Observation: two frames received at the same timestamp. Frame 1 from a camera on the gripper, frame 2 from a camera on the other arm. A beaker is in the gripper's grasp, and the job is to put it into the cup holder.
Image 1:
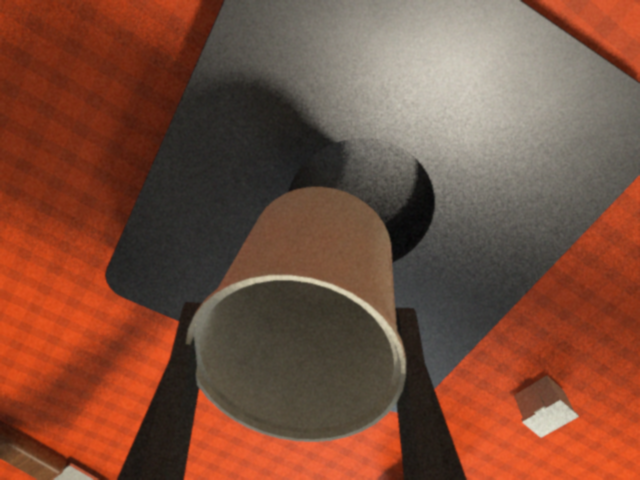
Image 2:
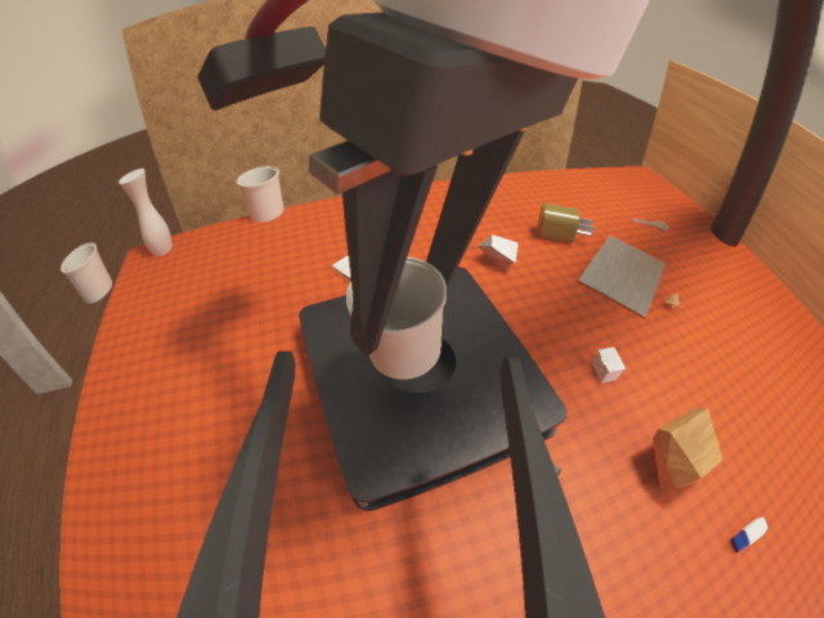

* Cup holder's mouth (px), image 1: (360, 208)
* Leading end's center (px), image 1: (320, 250)
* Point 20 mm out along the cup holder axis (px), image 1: (363, 238)
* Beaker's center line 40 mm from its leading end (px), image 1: (300, 337)
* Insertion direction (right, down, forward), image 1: [0.02, -0.51, 0.86]
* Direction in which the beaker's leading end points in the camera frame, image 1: [0.12, -0.50, 0.85]
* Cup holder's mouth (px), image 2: (417, 359)
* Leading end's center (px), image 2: (404, 348)
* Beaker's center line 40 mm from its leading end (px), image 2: (397, 304)
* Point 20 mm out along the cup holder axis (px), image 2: (417, 340)
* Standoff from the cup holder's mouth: 26.3 mm
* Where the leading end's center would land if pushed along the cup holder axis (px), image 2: (405, 373)
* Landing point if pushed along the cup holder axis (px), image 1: (322, 210)
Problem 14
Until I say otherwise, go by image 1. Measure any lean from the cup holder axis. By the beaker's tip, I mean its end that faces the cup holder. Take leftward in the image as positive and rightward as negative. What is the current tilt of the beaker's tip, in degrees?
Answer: -6°
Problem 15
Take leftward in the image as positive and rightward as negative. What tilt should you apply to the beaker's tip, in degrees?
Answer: 6°
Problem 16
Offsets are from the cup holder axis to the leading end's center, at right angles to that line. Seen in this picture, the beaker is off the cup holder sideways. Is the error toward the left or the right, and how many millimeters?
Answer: Toward the left, 13.2 mm
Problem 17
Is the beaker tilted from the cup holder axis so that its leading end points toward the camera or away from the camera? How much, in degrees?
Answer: Away, 1°
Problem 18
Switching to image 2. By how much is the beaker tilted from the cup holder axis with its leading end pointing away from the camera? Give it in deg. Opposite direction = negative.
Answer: 5
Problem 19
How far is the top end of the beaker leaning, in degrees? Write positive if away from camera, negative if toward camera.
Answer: -5°
